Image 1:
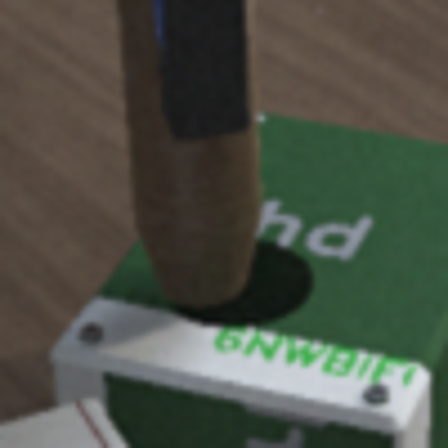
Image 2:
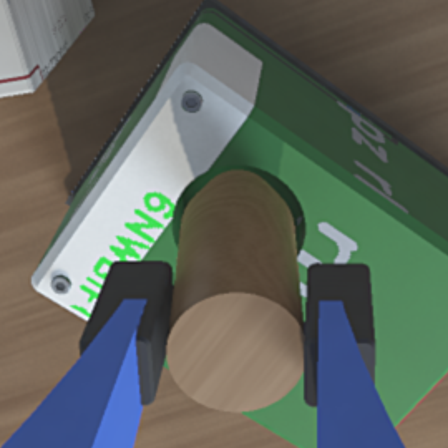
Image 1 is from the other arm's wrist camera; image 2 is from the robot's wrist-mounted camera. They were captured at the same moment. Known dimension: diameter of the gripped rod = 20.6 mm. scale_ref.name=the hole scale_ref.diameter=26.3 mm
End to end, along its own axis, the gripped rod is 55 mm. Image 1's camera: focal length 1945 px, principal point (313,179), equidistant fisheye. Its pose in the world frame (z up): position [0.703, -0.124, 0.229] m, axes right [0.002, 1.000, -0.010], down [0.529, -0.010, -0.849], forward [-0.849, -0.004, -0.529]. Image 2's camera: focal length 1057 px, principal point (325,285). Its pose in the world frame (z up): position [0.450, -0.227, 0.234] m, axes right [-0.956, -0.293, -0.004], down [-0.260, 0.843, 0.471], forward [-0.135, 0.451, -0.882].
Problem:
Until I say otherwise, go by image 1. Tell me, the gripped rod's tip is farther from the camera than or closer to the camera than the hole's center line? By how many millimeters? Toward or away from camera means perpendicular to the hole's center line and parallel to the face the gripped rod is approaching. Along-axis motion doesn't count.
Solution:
1.2 mm closer
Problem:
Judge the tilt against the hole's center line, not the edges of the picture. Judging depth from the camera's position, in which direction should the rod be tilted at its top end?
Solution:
Toward the camera's position
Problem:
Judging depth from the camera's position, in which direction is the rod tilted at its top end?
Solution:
Away from the camera's position
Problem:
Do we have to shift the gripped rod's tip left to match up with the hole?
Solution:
No
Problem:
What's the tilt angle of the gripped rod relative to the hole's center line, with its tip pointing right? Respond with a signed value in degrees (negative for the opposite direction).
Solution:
1
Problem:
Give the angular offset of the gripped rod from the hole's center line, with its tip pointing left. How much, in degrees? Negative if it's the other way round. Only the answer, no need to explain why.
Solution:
-1
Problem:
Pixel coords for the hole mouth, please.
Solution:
(234,281)
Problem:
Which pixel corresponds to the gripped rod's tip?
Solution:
(202,283)
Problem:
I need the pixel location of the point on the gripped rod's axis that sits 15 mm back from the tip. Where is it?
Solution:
(197,203)
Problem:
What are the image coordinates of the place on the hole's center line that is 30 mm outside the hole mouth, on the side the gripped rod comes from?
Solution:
(228,123)
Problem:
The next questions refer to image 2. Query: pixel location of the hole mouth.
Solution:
(238,227)
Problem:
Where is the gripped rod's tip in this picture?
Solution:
(237,203)
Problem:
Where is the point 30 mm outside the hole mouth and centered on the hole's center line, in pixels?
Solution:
(225,301)
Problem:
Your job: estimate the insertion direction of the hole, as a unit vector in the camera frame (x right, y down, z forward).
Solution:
[0.00, -0.47, 0.88]
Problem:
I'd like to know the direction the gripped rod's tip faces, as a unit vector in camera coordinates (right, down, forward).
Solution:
[-0.07, -0.47, 0.88]
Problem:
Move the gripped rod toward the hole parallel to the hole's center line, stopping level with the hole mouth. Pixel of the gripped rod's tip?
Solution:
(238,202)
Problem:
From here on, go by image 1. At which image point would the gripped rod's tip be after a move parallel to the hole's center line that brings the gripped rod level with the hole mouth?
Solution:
(202,287)
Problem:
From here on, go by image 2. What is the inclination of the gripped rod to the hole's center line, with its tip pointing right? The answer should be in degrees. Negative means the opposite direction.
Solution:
-4
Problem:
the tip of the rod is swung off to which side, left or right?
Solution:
left
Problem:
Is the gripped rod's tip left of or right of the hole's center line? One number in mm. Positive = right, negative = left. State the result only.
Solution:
-1.0
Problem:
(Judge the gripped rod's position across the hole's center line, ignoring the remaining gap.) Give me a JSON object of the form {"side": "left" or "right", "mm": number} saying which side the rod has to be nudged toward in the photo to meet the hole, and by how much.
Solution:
{"side": "right", "mm": 1.0}
